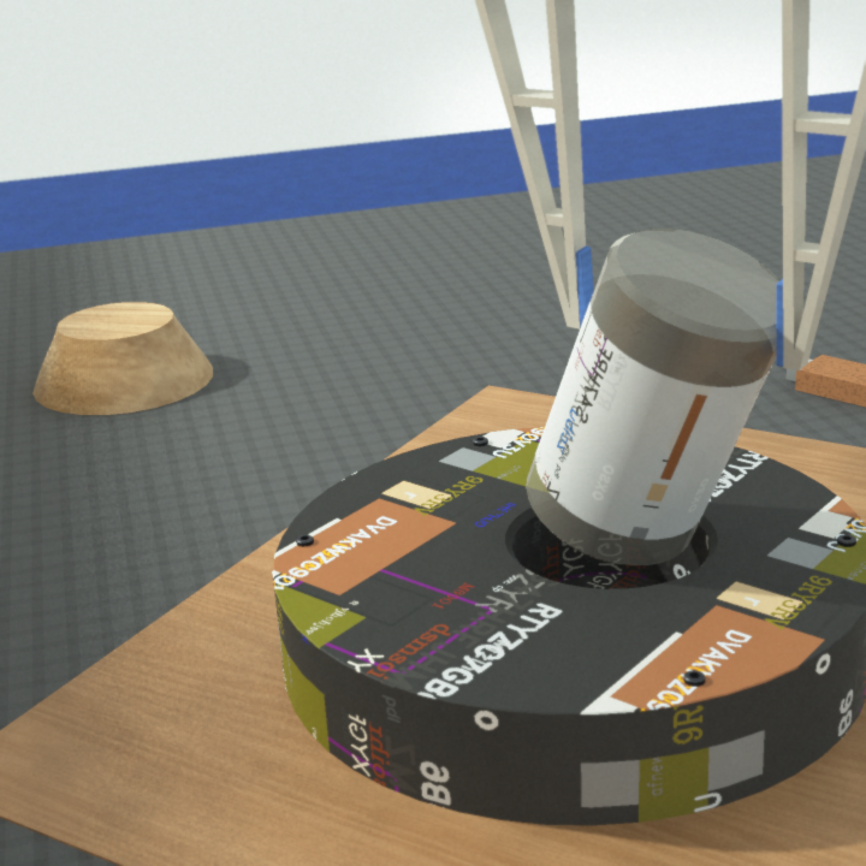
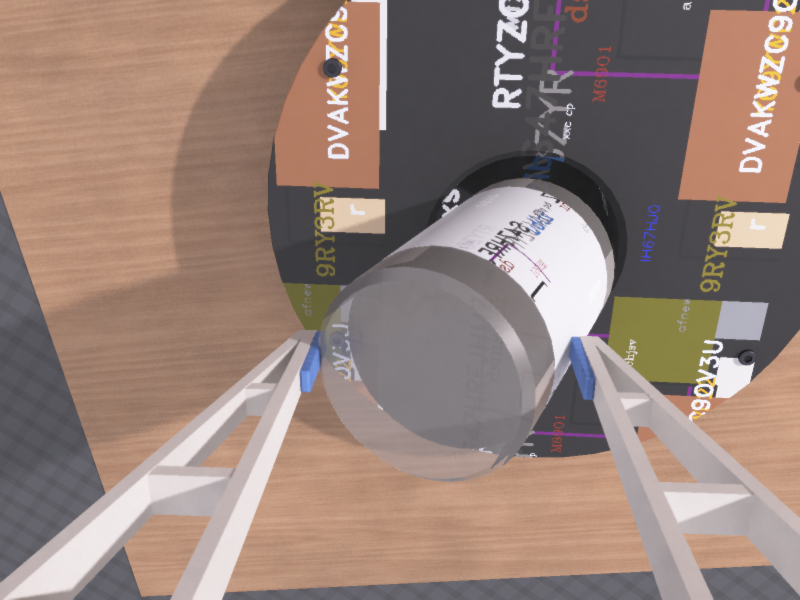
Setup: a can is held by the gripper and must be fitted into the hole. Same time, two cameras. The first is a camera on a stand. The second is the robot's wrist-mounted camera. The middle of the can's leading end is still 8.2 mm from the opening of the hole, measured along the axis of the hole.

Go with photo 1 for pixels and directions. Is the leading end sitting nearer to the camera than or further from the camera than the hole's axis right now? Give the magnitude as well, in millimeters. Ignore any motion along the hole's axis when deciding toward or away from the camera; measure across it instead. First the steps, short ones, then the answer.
Photo 1: leading end at (607, 509), hole at (610, 536)
Photo 2: leading end at (529, 260), hole at (524, 250)
Let g be the gap along the axis, d the offset away from photo 1's camera, and s the offset to the right in photo 1
s ≈ -0.7 mm
In photo 1 it looks 7.4 mm out along the axis: 0.89 g + 0.46 d = 7.4
In photo 2 it looks 3.1 mm out along the axis: 0.37 g + 0.89 d + 0.26 s = 3.1
Solving: g = 8.2 mm, d = 0.3 mm
Answer: Further, 0.3 mm
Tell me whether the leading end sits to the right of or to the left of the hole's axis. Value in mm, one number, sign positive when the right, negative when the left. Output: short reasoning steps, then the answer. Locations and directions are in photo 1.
Leading end at (607, 509), hole at (610, 536)
Gap along the axis ≈ 8.2 mm
Pushed straight in, it lands at (608, 536)
Its miss has a component of 2.4 px to the left
Scale that way ≈ 3.66 px/mm
Offset = 2.4 / 3.66 = 0.7 mm
Answer: -0.7
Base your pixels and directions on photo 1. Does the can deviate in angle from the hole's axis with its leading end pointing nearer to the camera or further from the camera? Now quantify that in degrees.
Further, 13°
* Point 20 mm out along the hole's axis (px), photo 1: (610, 470)
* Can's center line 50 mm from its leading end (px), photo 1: (667, 363)
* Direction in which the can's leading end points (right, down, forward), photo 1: [-0.23, 0.77, 0.60]
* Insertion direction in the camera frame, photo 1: [0.05, 0.92, 0.40]
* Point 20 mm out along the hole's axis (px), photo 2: (530, 277)
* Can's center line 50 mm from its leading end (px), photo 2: (464, 331)
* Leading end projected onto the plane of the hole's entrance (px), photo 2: (526, 249)
